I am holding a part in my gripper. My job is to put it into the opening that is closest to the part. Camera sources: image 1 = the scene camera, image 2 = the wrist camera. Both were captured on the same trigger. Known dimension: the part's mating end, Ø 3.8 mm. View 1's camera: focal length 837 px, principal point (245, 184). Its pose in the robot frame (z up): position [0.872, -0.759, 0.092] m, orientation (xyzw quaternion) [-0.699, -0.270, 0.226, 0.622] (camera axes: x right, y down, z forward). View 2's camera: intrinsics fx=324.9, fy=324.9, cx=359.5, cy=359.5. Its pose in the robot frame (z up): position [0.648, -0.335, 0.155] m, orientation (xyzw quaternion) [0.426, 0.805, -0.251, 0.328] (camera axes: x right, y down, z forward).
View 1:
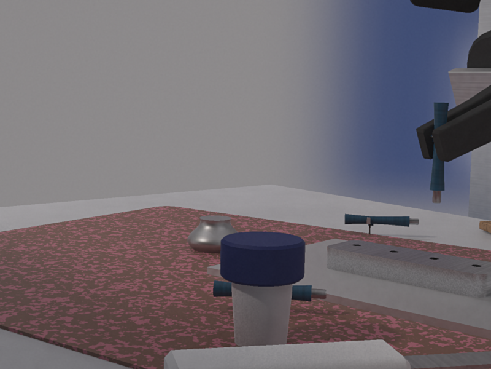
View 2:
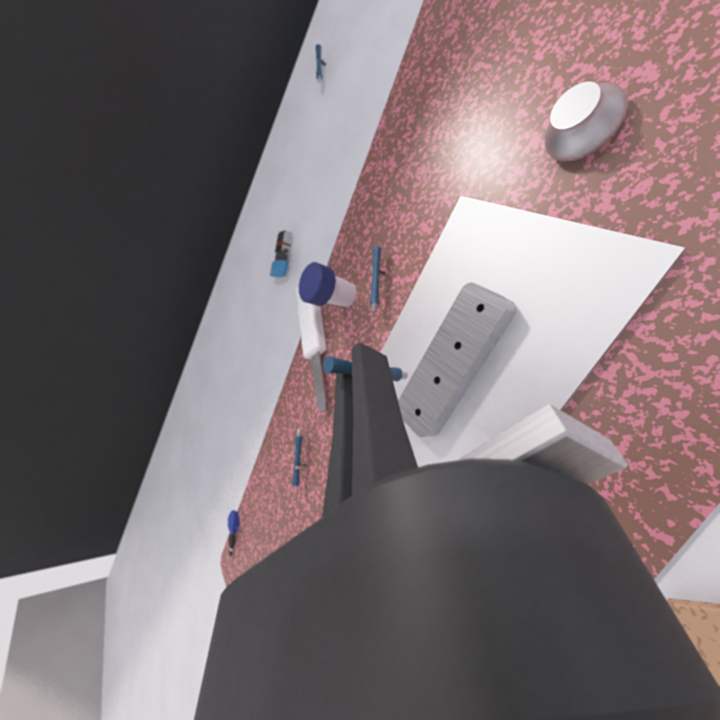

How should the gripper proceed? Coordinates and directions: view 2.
It's lined up and straight, so slide it straight in.
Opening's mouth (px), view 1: (433, 258)
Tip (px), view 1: (436, 202)
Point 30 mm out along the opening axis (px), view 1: (437, 192)
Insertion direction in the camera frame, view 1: [-0.02, 0.99, 0.12]
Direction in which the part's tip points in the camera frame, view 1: [-0.02, 0.99, 0.12]
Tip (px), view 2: (405, 375)
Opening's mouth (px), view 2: (437, 380)
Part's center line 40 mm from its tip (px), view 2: (337, 365)
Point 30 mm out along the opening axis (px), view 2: (398, 374)
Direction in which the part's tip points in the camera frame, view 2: [0.74, 0.13, 0.66]
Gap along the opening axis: 25 mm
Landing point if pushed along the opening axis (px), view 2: (437, 380)
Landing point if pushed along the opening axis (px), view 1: (433, 258)

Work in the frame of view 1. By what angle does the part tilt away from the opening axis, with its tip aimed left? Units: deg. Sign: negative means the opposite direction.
0
